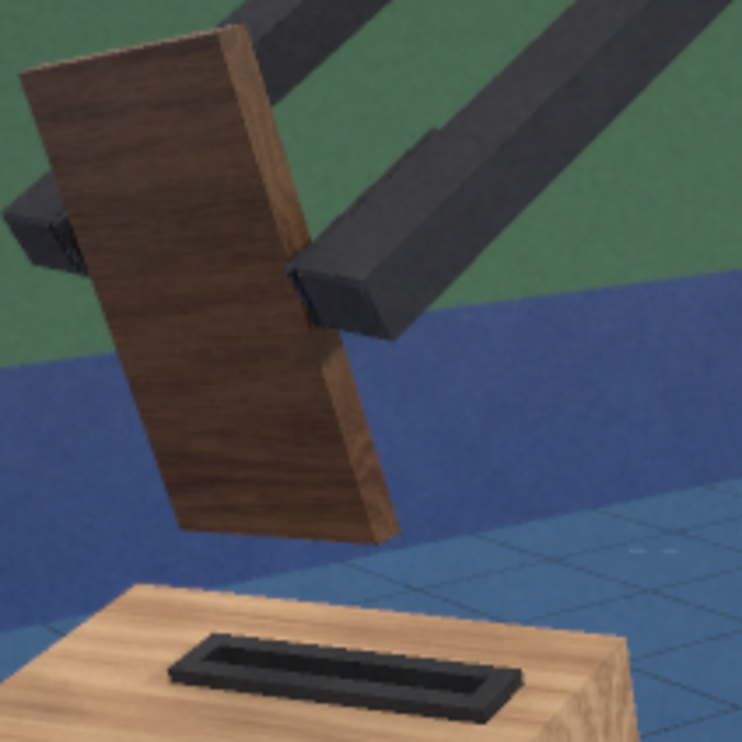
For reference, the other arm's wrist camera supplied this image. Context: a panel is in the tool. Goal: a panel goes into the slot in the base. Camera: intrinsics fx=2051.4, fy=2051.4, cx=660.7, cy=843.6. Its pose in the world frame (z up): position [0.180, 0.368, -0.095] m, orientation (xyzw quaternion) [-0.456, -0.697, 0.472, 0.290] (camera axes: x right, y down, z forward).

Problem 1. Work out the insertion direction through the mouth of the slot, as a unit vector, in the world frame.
[-0.19, 0.00, -0.98]
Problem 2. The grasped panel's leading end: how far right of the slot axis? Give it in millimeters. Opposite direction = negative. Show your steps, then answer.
Leading end at (285, 532), slot at (340, 669)
Gap along the axis ≈ 22.7 mm
Pushed straight in, it lands at (313, 660)
Its miss has a component of 24.5 px left
Scale that way ≈ 6.24 px/mm
Offset = 24.5 / 6.24 = 3.9 mm
Final answer: -3.9
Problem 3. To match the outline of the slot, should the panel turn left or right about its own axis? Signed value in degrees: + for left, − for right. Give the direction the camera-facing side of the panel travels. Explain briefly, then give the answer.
Across its leading end, its midline runs from (273, 538) to (297, 526)
Matched to the slot, that would run from (276, 538) to (294, 526)
So it's rolled about 17° left
Final answer: -17
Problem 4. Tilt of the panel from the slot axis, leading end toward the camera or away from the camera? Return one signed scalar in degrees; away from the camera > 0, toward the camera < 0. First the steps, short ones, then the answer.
If it were straight, the panel would be seen about 68° from end-on
It's seen about 75° from end-on
Its tail end leans 75 - 68 = 7° away from the camera, so its leading end points toward the camera
Final answer: -7
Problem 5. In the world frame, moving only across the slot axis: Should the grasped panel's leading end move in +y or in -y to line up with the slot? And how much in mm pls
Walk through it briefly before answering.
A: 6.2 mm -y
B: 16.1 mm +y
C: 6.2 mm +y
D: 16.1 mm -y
Move right ≈ 3.9 mm, along [-0.60, 0.80, 0.11]
Move away from the camera ≈ -5.0 mm, along [-0.78, -0.61, 0.15]
y: 3.9 × 0.8 + -5.0 × -0.61 = 6.2 mm
Final answer: C
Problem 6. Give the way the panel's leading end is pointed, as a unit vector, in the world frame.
[-0.15, 0.16, -0.98]
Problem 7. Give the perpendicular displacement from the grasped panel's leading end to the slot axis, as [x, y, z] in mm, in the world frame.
[1.6, 6.2, -0.3]
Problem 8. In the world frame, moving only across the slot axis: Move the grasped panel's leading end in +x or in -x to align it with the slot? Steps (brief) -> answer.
Move right ≈ 3.9 mm, along [-0.60, 0.80, 0.11]
Move away from the camera ≈ -5.0 mm, along [-0.78, -0.61, 0.15]
x: 3.9 × -0.6 + -5.0 × -0.78 = 1.6 mm
Final answer: +x
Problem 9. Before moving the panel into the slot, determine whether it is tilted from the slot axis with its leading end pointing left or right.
Right
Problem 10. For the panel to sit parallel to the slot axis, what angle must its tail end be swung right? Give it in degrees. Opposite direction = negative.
6
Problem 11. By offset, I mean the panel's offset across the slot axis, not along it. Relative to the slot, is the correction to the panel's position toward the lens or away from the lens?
Toward the lens
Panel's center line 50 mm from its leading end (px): (179, 212)
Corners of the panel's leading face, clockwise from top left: (180, 531), (203, 519), (401, 533), (377, 545)
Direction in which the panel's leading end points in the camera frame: [0.23, 0.87, 0.44]
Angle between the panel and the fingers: 71°
